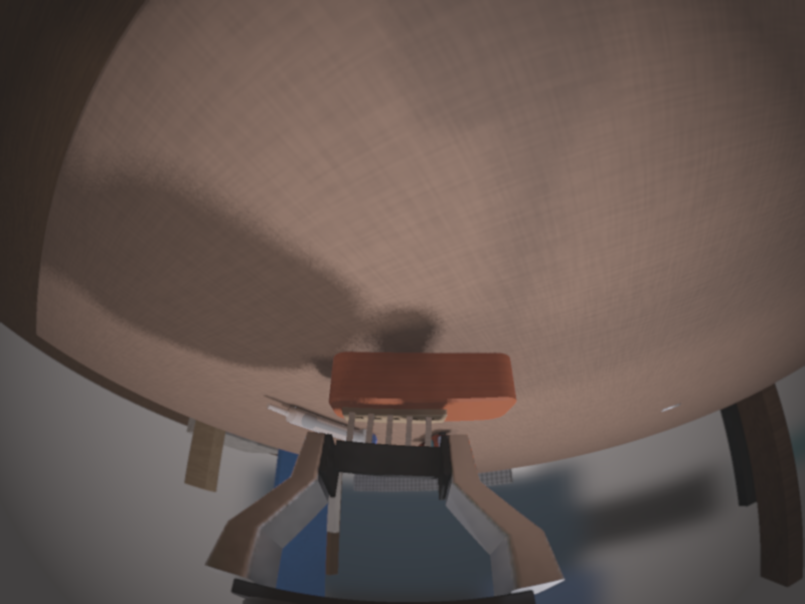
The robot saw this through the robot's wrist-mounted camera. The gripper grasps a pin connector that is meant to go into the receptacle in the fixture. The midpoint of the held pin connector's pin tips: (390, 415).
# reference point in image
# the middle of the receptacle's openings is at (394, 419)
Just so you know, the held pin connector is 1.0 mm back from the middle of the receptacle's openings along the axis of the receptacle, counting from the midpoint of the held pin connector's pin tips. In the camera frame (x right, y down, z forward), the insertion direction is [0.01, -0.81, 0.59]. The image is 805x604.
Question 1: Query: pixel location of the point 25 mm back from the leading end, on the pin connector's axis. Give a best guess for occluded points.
(385, 474)
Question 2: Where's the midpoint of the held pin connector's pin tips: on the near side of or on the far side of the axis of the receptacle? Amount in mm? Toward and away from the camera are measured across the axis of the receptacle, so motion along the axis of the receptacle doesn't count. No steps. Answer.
near side, 9 mm
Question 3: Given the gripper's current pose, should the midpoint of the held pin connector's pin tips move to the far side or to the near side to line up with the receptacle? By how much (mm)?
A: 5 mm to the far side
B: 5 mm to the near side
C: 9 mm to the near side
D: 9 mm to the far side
D
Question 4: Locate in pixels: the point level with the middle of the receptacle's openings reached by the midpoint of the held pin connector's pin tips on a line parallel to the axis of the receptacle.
(390, 413)
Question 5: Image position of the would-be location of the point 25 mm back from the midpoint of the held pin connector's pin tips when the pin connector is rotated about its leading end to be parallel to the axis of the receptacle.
(389, 474)
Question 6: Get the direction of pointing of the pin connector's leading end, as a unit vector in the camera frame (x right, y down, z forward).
[0.06, -0.81, 0.59]
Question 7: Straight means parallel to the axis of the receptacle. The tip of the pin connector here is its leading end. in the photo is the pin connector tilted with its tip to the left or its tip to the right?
right
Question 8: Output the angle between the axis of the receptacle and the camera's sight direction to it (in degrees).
74.9°
